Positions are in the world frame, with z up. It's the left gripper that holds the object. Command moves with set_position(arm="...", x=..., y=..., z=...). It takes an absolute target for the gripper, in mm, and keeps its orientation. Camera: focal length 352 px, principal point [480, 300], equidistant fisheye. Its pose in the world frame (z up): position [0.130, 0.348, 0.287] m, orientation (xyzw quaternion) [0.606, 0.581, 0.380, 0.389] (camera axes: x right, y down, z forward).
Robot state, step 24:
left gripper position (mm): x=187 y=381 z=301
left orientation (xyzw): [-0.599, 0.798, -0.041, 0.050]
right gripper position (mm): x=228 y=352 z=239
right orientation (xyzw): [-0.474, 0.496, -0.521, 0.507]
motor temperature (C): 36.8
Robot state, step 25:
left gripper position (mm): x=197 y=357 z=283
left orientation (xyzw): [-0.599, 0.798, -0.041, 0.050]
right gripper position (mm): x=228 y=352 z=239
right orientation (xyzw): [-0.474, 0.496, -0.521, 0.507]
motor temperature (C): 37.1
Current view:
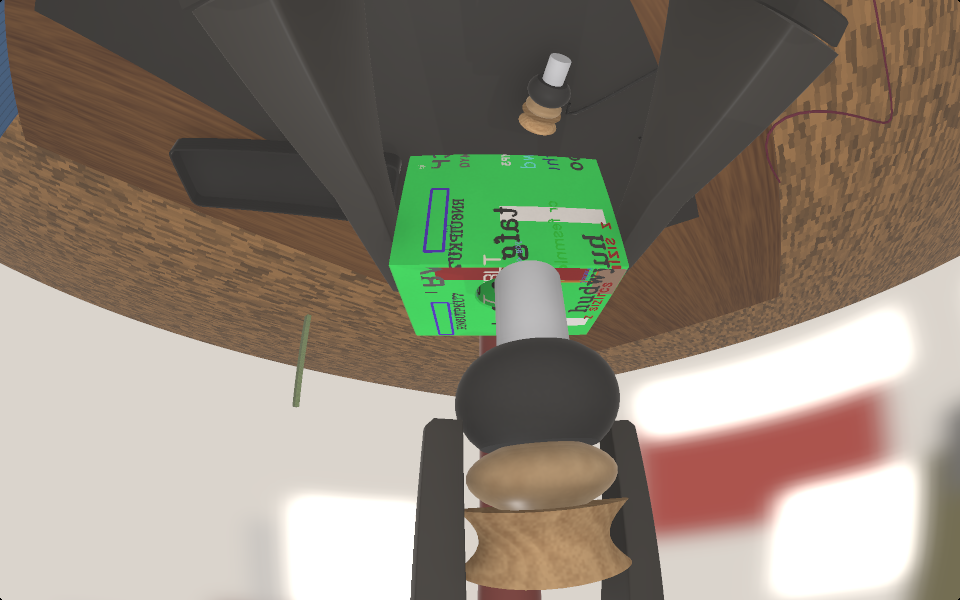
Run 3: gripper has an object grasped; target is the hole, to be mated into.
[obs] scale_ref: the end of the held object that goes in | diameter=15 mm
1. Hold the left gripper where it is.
set_position(arm="left", x=197, y=357, z=283)
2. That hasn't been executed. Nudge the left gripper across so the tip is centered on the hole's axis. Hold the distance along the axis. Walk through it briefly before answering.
Now at x=197 y=357 z=283
Move by x=10 y=-4 z=1
x: 197 + 10 = 207
y: 357 - 4 = 353
z: 283 + 1 = 284
=> set_position(arm="left", x=207, y=353, z=284)
